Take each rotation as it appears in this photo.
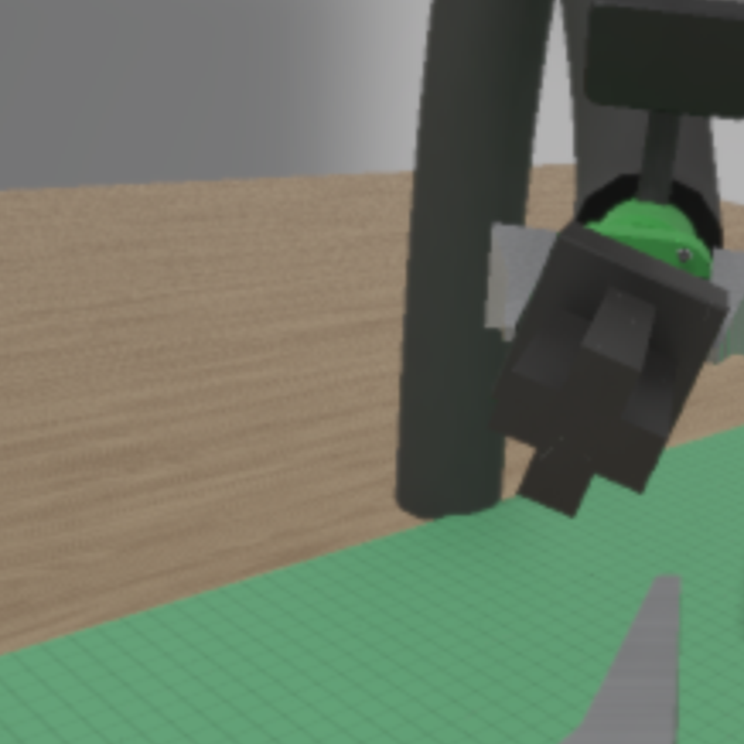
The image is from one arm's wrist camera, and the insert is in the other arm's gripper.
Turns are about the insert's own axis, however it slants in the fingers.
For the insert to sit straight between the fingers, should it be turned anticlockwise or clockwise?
Anticlockwise

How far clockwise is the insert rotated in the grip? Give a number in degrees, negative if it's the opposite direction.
18
